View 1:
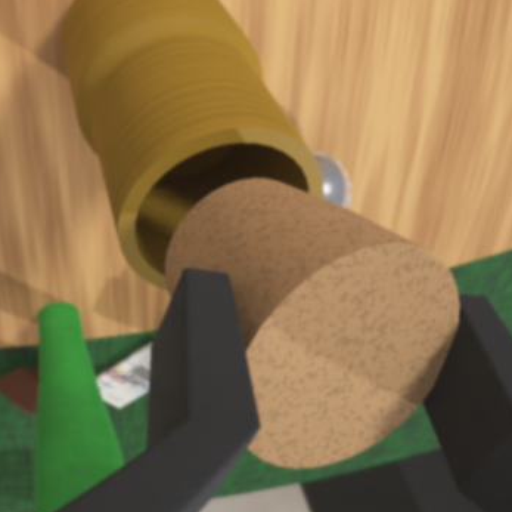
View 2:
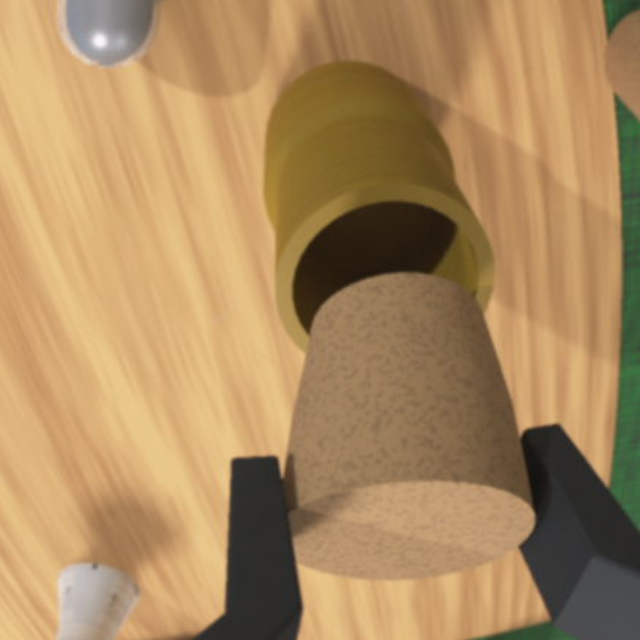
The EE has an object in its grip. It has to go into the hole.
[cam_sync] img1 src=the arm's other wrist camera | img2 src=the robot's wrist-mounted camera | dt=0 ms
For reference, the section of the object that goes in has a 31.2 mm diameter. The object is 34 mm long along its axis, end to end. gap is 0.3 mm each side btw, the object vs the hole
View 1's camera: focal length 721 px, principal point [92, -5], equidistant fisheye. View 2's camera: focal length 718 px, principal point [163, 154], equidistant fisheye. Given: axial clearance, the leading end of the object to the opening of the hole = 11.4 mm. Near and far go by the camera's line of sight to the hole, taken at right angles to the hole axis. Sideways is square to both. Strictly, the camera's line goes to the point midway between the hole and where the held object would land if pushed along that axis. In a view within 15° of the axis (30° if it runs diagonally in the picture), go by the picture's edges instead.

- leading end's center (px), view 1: [243, 256]
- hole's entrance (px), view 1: [224, 218]
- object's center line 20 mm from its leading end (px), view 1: [303, 314]
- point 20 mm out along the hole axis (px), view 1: [259, 298]
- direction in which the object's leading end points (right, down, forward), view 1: [-0.23, -0.09, 0.97]
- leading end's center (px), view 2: [397, 332]
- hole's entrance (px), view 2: [386, 288]
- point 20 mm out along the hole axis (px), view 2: [404, 359]
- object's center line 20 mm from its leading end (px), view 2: [403, 446]
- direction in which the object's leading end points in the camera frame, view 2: [0.17, -0.61, 0.78]
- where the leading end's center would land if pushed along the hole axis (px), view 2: [388, 294]
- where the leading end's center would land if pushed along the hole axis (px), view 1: [224, 213]
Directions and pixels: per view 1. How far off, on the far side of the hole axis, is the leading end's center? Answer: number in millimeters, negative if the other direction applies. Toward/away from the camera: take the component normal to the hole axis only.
-1
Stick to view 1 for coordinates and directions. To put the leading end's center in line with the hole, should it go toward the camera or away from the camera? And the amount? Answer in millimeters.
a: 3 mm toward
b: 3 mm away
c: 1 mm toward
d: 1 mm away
d
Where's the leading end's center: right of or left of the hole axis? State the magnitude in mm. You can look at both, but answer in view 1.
0 mm
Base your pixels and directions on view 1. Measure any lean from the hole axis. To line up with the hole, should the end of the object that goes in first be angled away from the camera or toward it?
toward
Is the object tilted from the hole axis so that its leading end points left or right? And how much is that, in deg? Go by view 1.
left, 12°
